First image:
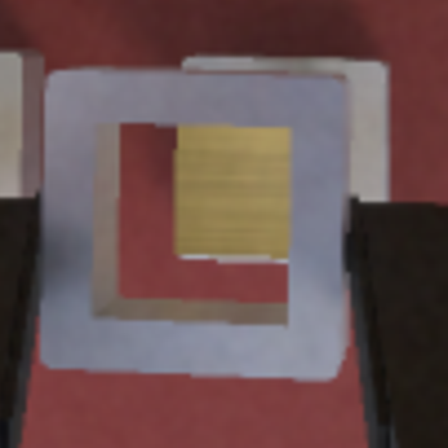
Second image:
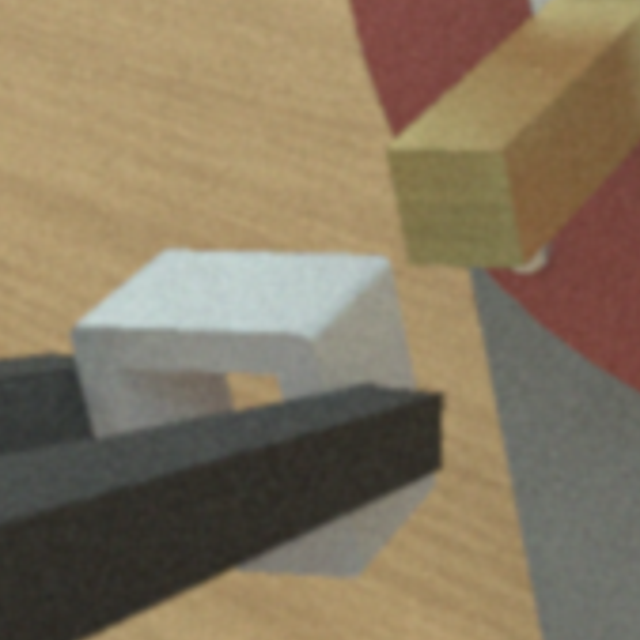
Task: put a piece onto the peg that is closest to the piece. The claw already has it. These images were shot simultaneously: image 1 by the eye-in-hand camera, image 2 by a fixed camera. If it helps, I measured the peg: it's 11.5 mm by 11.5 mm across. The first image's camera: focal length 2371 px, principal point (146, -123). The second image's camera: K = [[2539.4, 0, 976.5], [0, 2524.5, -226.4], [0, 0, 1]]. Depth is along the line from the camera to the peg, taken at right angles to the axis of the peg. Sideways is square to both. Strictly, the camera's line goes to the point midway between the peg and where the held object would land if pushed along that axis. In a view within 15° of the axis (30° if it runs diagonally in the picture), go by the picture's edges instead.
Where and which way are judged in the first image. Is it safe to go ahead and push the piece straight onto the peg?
Yes. It's lined up and straight, so guide it straight on.
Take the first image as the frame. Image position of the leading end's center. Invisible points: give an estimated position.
(209, 208)
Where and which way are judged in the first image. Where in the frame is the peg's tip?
(242, 189)
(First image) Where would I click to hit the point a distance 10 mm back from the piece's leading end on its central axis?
(194, 220)
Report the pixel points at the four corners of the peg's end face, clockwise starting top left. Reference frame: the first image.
(176, 120), (311, 123), (309, 259), (174, 254)
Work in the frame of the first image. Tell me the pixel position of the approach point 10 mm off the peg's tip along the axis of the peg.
(230, 198)
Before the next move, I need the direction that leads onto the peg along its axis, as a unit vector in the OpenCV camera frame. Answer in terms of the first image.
[0.14, 0.06, 0.99]
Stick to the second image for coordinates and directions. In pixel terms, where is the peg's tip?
(454, 208)
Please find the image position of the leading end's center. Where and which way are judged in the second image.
(299, 368)
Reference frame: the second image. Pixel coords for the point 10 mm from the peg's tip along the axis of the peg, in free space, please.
(401, 262)
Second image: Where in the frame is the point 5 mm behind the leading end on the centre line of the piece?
(266, 402)
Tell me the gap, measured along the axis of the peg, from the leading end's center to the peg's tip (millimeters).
27 mm
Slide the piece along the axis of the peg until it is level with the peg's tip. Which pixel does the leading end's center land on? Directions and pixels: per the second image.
(454, 214)
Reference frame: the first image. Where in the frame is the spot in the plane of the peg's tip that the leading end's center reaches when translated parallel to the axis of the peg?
(244, 182)
